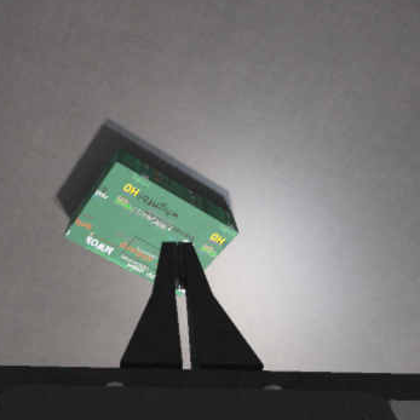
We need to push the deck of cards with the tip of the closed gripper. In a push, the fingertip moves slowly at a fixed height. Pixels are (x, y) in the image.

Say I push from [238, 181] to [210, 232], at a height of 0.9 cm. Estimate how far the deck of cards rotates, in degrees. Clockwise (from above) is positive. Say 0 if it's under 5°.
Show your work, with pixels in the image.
In the image, it goes mostly down.
The center of mass is at [151, 225].
The push's line passes right of the center of mass.
Pushing down, right of the center of mass, turns it clockwise.
Answer: 18
